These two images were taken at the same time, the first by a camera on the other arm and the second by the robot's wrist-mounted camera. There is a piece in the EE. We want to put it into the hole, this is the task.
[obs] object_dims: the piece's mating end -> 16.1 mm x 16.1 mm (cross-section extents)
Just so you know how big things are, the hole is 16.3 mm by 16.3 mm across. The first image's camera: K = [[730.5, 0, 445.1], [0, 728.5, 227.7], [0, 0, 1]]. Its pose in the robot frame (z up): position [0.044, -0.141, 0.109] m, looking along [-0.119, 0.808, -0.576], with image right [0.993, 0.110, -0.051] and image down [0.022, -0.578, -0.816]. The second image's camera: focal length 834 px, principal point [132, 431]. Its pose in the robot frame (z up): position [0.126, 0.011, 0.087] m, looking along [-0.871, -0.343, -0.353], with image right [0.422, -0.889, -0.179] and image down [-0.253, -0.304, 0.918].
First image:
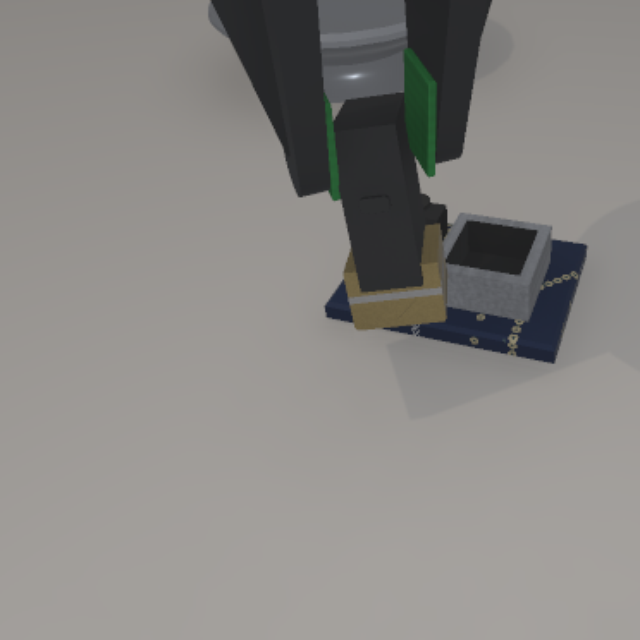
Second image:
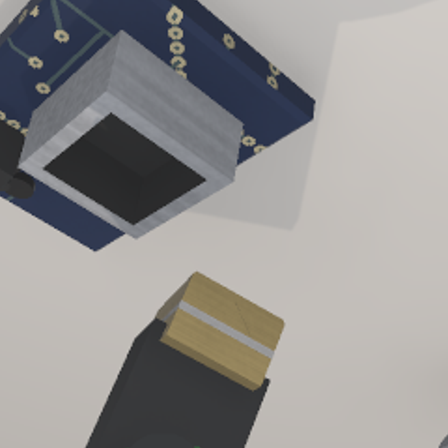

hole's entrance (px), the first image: [492, 246]
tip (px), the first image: [404, 304]
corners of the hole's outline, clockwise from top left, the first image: [467, 219], [538, 230], [520, 275], [443, 262]
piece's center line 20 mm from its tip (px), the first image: [385, 204]
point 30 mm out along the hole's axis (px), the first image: [490, 120]
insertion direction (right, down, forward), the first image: [0.05, 0.82, 0.58]
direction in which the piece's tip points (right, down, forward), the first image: [0.14, 0.90, 0.40]
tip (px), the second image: [220, 312]
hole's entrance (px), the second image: [123, 174]
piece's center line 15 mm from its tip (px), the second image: [186, 393]
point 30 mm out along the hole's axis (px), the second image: [78, 372]
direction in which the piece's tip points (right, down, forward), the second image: [0.38, -0.87, 0.31]
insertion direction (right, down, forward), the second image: [0.18, -0.92, 0.35]
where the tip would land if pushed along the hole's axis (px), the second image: [224, 285]
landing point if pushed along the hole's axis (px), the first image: [406, 324]
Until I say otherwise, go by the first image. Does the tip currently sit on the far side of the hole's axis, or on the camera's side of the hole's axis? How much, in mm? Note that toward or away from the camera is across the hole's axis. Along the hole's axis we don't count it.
23 mm to the camera's side
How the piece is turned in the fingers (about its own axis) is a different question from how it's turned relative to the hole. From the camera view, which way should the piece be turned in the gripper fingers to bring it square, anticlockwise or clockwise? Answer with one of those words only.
anticlockwise
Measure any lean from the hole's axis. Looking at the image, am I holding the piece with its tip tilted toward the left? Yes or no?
No
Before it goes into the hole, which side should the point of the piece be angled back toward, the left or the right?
It should be angled back toward the left.
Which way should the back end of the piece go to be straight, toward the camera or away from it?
Toward the camera, by 11°.
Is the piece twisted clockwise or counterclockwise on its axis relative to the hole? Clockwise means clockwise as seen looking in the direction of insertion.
counterclockwise
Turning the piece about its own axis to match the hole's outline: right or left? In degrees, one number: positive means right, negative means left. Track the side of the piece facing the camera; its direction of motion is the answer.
-19
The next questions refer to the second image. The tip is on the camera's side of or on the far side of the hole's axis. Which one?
far side
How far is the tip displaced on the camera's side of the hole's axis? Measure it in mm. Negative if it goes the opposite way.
-23
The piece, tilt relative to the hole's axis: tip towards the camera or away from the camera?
towards
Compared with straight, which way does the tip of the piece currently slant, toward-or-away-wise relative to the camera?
Toward the camera
